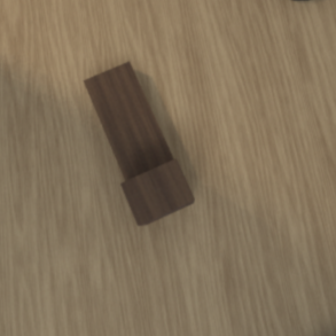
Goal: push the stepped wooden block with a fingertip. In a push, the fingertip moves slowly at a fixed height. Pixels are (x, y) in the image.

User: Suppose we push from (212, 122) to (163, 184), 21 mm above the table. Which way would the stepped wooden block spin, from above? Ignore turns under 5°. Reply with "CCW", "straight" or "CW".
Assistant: CW
